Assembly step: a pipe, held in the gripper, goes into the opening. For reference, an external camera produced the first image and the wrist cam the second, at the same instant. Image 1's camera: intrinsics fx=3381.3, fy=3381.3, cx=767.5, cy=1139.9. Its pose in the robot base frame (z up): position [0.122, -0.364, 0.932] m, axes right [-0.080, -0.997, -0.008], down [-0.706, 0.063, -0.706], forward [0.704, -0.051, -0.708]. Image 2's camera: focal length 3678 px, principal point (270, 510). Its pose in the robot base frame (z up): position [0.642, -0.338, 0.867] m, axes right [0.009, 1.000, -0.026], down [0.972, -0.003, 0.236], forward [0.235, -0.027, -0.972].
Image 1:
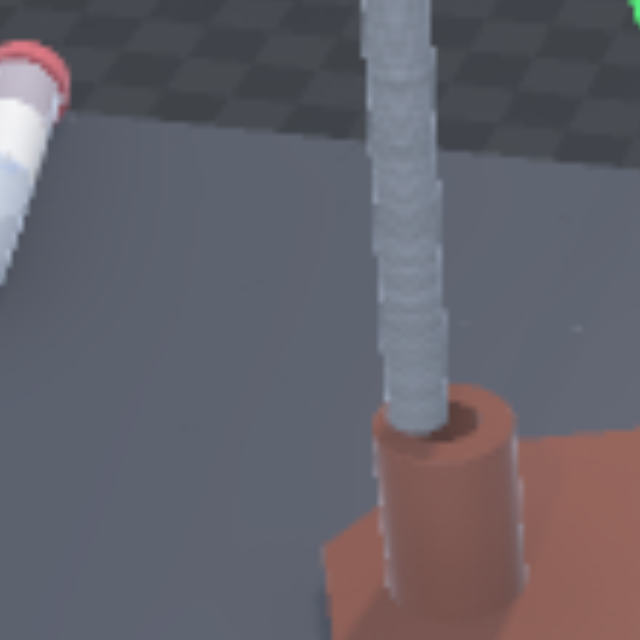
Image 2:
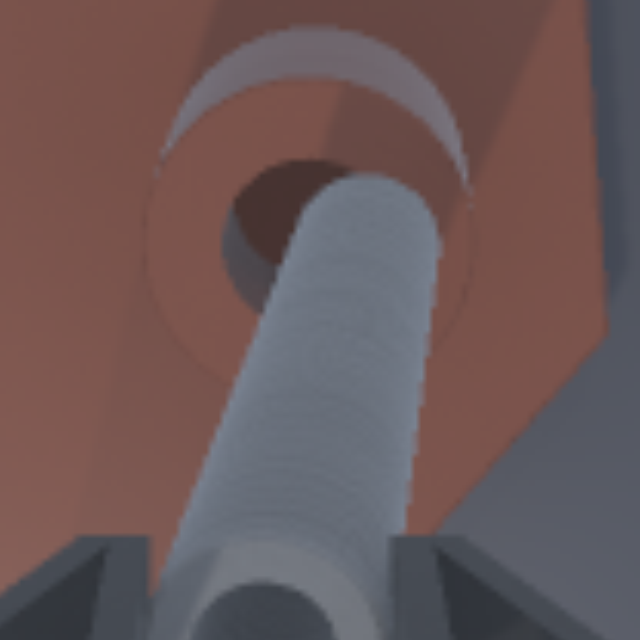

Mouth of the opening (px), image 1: (443, 421)
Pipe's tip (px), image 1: (417, 416)
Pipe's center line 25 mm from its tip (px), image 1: (411, 304)
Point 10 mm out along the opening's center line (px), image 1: (439, 377)
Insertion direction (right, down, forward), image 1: [0.01, 0.71, 0.71]
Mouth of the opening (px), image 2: (308, 244)
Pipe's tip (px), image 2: (366, 246)
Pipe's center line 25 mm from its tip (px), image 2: (354, 295)
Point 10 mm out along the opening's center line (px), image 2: (306, 264)
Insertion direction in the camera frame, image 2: [0.03, -0.24, 0.97]
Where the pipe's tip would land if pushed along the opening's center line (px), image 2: (366, 243)
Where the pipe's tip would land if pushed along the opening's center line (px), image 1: (417, 423)
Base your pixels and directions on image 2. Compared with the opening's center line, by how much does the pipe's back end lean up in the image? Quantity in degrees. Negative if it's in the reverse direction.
1
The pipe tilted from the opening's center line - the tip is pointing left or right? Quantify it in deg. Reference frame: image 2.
2° right
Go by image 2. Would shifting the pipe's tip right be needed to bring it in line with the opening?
No
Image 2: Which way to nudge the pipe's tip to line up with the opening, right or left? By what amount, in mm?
4.9 mm left
